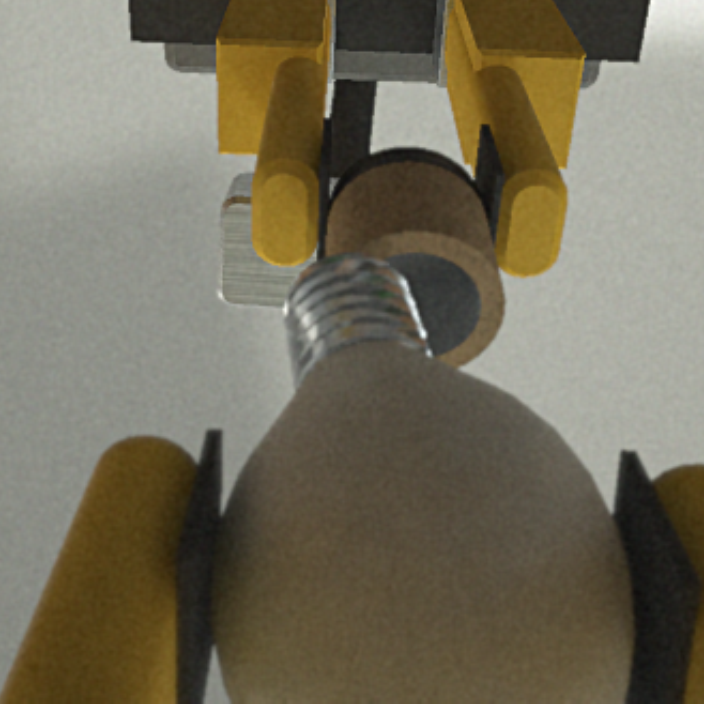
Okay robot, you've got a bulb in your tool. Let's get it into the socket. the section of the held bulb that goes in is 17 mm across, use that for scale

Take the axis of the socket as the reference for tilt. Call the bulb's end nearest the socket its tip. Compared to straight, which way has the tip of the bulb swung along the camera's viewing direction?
Toward the camera
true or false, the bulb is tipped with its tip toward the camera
true
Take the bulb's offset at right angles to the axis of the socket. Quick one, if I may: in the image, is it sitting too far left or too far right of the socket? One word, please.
left
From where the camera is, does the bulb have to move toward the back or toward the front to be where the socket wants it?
back
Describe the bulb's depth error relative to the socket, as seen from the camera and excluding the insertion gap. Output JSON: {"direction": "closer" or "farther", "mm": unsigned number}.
{"direction": "closer", "mm": 3}
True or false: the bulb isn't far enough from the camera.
True
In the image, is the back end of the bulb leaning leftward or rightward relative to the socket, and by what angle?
Rightward, 10°
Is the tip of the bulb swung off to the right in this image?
No.
